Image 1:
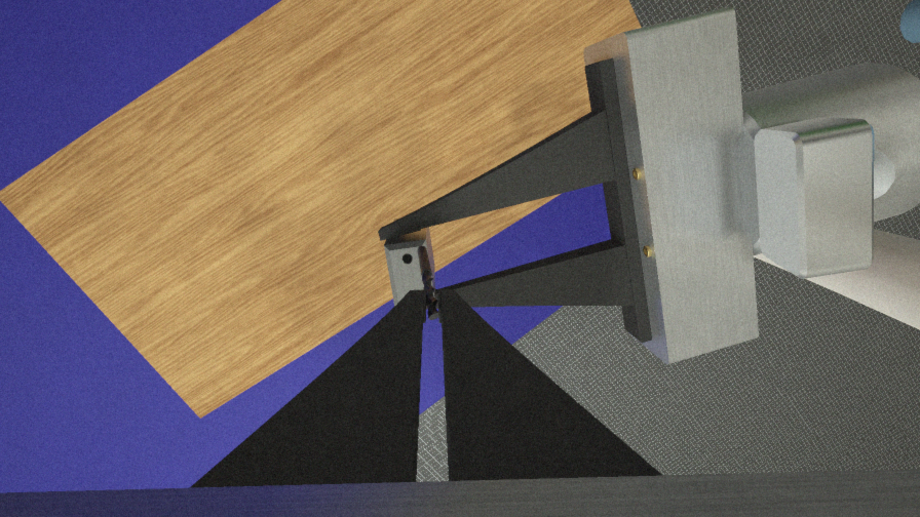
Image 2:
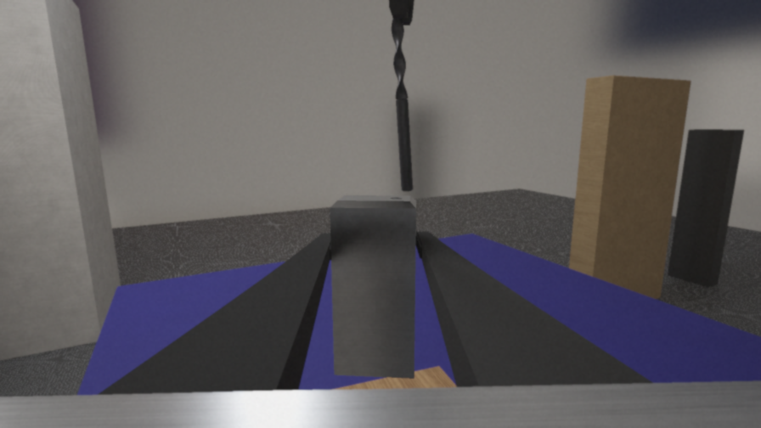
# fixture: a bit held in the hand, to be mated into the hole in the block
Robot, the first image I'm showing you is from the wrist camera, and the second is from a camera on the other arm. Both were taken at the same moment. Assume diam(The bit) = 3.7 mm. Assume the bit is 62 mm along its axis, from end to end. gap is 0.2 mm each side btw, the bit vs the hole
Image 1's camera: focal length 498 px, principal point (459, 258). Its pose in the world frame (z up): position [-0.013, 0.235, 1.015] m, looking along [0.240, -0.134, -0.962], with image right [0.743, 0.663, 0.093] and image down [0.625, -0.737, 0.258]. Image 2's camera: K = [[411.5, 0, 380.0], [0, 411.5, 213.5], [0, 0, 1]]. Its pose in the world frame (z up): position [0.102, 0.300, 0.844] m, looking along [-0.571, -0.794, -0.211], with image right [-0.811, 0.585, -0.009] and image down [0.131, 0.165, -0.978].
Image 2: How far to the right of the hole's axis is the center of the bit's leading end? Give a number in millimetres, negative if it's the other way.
3
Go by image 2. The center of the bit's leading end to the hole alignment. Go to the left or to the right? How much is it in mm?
left, 3 mm
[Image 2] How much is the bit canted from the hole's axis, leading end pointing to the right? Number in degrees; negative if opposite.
4
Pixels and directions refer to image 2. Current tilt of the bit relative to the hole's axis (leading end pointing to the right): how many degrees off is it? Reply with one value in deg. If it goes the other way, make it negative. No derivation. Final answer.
4
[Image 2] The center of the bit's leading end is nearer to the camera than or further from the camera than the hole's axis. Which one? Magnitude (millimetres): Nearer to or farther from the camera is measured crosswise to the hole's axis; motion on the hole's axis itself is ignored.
nearer, 7 mm
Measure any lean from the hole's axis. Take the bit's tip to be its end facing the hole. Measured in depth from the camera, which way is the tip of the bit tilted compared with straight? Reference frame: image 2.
Away from the camera
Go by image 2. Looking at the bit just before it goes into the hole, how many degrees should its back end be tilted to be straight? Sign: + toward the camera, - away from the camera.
-4°
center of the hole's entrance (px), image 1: (407, 258)
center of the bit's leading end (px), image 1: (422, 250)
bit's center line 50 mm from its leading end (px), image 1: (431, 299)
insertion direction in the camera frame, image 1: [-0.05, -0.26, 0.96]
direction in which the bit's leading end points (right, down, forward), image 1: [-0.13, -0.31, 0.94]
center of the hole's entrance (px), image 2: (396, 198)
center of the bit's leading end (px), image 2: (407, 190)
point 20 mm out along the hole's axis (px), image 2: (397, 136)
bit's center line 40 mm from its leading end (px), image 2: (399, 55)
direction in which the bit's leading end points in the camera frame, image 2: [0.07, 0.97, 0.23]
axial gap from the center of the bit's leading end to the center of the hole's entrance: 3 mm
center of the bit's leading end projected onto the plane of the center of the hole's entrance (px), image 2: (407, 201)
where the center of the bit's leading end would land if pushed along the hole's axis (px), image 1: (422, 248)
